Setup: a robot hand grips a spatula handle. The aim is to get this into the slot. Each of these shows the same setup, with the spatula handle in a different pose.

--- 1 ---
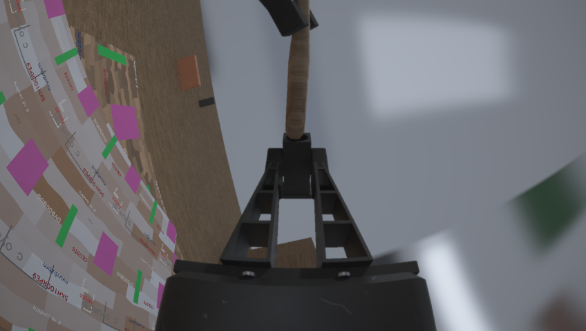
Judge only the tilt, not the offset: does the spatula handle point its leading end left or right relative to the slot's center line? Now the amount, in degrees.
3° left

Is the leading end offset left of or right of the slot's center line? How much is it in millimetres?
1.4 mm left

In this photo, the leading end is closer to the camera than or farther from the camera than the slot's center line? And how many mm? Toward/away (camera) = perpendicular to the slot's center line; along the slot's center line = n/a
0.9 mm closer

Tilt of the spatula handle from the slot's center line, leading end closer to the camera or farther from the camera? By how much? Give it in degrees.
0°

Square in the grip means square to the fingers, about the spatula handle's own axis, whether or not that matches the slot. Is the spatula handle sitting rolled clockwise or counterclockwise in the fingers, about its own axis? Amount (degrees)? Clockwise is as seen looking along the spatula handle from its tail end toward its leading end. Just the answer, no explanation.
21° counterclockwise

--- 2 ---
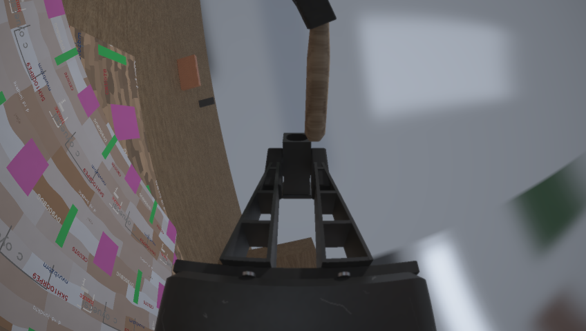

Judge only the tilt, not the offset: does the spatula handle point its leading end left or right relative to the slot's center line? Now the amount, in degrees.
1° left

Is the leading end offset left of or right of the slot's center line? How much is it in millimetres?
9.6 mm right

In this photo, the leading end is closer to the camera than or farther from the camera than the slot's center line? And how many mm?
9.6 mm closer

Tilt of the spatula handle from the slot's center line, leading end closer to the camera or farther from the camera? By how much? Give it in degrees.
1° farther

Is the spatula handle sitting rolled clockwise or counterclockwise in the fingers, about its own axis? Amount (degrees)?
0°

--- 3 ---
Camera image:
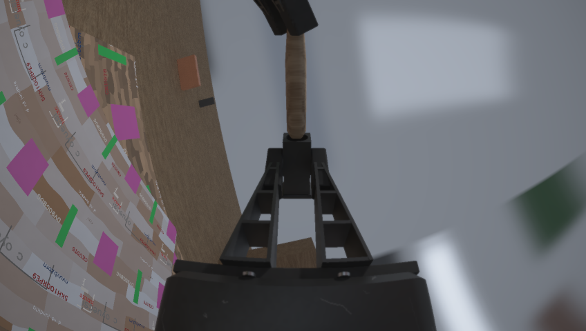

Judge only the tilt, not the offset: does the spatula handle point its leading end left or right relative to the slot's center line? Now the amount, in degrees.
0°

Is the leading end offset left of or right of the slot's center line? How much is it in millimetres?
0.2 mm left

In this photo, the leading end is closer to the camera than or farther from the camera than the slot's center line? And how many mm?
0.0 mm

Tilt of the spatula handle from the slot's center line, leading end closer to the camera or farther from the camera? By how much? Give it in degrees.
0°

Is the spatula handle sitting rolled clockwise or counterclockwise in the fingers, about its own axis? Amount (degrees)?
28° clockwise

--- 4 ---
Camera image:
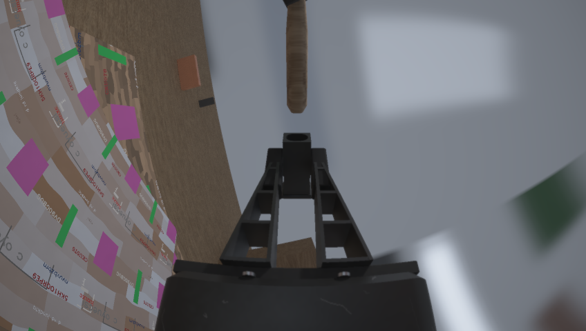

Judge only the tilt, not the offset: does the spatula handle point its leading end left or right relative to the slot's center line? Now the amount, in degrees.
0°

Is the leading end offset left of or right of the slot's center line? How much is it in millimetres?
0.0 mm

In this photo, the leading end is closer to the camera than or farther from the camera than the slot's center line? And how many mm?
0.0 mm

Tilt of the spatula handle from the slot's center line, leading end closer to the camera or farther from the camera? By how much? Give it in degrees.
0°

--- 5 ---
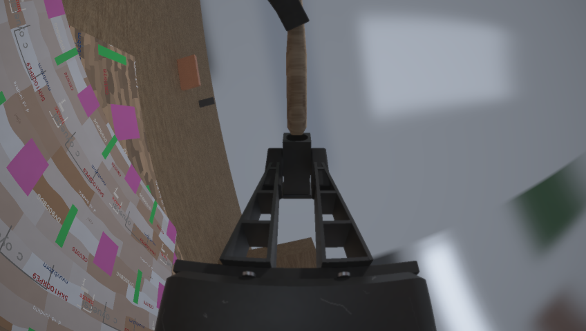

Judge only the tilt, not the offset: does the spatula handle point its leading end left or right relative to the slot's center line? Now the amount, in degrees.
0°

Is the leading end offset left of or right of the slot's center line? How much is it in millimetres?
0.0 mm

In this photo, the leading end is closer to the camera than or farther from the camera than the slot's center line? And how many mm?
1.8 mm closer

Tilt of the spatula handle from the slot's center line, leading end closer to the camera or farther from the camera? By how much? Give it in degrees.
7° closer

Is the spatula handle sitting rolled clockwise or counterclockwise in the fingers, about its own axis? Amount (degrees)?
0°

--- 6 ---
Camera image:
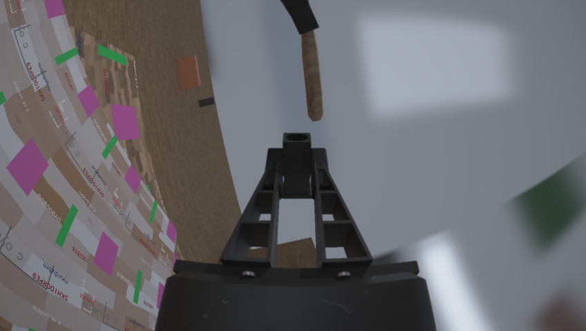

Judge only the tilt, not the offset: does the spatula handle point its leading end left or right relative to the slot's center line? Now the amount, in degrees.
6° right

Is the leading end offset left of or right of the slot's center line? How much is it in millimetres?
11.6 mm right

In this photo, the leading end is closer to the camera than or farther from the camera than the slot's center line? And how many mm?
27.2 mm farther

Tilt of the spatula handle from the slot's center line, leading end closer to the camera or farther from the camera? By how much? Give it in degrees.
4° closer

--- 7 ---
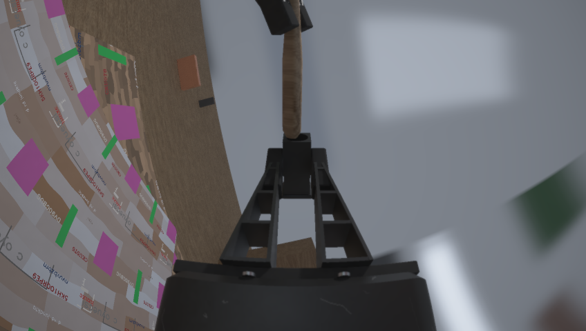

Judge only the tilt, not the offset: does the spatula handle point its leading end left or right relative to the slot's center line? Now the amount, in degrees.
1° left

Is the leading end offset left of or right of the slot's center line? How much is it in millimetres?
3.0 mm left

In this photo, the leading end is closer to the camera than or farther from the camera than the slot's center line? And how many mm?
0.0 mm

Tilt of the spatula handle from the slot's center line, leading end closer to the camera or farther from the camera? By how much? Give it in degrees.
2° closer

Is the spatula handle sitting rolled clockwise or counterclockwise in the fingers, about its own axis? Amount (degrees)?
1° clockwise
